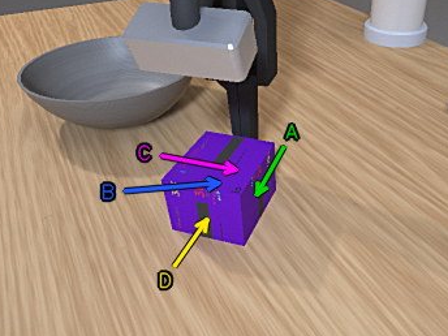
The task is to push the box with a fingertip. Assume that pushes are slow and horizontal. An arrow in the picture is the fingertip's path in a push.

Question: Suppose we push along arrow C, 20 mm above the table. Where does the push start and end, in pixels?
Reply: From [162, 155] to [236, 169]

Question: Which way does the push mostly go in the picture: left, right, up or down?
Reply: right

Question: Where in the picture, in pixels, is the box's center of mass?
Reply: [224, 185]

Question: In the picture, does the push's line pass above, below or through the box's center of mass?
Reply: Above it

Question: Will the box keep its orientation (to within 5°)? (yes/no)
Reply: no
